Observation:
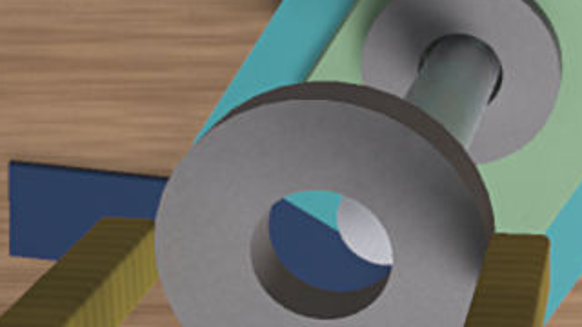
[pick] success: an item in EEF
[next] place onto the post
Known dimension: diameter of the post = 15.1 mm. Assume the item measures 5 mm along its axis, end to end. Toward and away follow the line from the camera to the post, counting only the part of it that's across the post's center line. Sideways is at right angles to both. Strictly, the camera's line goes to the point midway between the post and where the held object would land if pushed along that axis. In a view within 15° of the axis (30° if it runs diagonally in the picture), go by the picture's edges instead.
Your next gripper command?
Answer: Shift the item 6 mm right and 10 mm farther from the camera. Then guide it straight on.
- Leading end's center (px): (336, 229)
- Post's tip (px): (385, 220)
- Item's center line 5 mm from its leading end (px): (321, 255)
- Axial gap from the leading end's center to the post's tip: 18 mm
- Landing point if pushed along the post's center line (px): (382, 151)
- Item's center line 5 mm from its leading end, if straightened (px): (321, 255)
